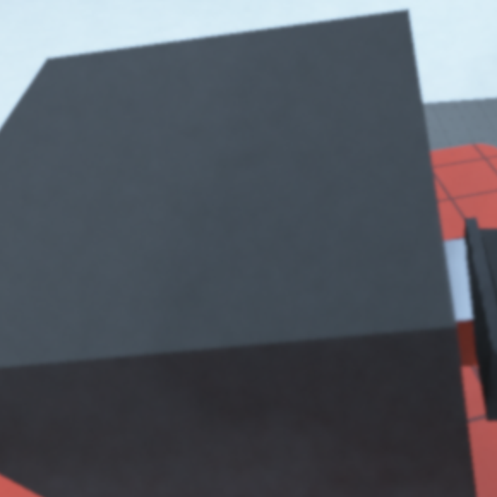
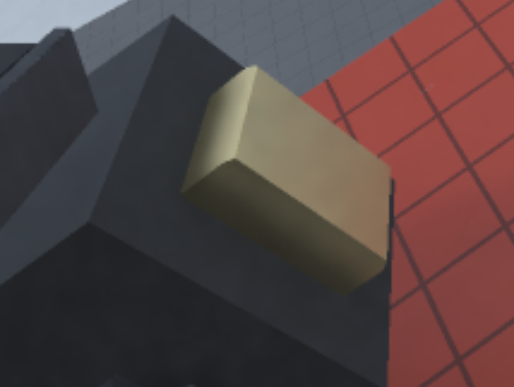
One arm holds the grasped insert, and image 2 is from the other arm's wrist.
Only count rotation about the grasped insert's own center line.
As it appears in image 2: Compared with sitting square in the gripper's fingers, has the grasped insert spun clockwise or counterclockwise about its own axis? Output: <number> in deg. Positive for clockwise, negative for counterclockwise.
7
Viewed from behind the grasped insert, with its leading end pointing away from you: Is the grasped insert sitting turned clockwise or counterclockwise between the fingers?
counterclockwise
